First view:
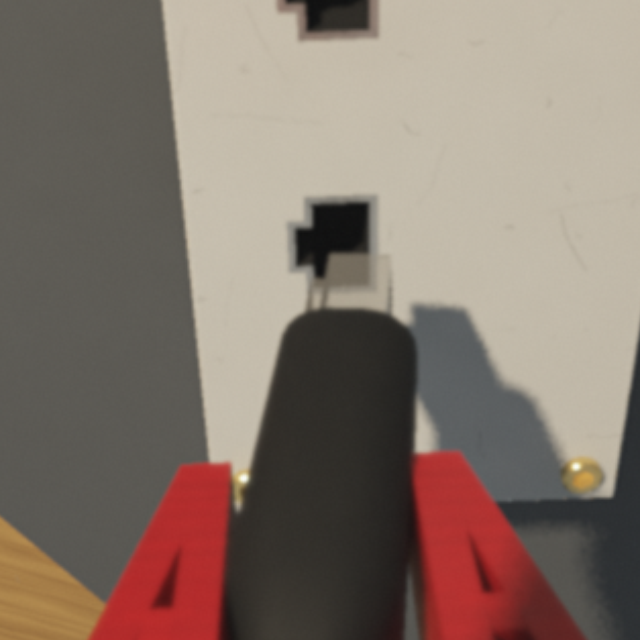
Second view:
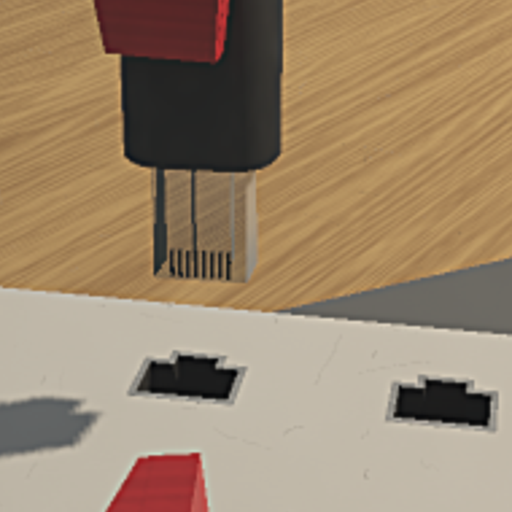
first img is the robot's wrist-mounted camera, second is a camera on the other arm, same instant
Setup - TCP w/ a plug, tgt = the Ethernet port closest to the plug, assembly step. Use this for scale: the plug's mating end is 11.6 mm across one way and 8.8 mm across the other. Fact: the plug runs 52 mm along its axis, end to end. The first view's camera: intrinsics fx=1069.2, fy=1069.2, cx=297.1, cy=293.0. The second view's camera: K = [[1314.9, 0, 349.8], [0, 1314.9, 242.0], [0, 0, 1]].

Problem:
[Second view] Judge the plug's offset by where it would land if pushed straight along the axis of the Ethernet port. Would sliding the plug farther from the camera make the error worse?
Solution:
No
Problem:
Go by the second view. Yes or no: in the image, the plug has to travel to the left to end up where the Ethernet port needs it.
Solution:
Yes
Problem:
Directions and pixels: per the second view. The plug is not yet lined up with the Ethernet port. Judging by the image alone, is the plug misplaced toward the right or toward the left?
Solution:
Toward the right
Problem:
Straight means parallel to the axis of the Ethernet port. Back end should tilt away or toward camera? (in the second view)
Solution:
toward
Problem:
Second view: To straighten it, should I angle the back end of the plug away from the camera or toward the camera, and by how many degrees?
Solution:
Toward the camera, 9 degrees
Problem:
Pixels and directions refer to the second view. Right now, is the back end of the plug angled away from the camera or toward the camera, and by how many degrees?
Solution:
Away from the camera, 9 degrees
